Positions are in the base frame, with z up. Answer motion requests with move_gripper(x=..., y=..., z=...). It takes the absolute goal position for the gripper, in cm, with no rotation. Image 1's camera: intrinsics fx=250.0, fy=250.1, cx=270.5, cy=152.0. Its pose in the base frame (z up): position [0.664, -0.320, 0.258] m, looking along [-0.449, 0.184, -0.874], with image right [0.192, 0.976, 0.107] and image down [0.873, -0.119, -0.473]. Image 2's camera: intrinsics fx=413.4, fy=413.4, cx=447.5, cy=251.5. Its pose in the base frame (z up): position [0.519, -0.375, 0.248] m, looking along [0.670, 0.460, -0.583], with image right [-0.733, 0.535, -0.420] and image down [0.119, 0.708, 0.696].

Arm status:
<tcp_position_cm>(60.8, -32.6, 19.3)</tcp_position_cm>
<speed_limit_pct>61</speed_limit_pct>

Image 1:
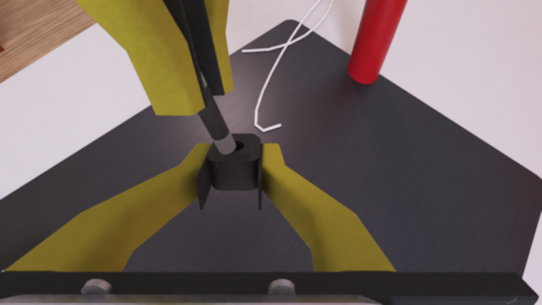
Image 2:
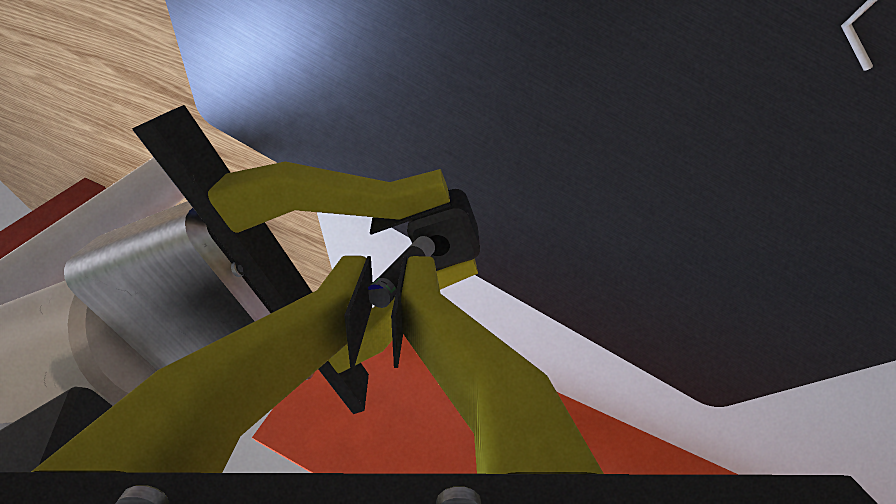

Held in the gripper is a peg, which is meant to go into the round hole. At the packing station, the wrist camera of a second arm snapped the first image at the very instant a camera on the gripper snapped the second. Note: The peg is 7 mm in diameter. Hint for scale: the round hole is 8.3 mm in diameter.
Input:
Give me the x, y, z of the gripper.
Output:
(60.8, -32.6, 19.3)

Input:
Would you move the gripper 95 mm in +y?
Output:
move_gripper(x=60.8, y=-23.1, z=19.3)

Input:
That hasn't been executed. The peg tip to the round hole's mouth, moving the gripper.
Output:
move_gripper(x=60.6, y=-32.3, z=19.0)
